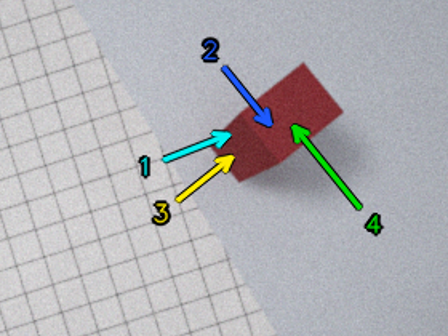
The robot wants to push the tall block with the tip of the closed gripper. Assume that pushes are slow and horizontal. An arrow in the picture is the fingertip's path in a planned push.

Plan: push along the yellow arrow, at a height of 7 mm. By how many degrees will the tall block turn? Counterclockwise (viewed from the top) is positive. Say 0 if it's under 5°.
0

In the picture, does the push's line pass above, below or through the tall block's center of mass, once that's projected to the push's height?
Through it

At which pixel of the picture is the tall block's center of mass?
(266, 130)

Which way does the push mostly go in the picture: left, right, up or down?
right

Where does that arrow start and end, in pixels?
From (178, 199) to (231, 157)
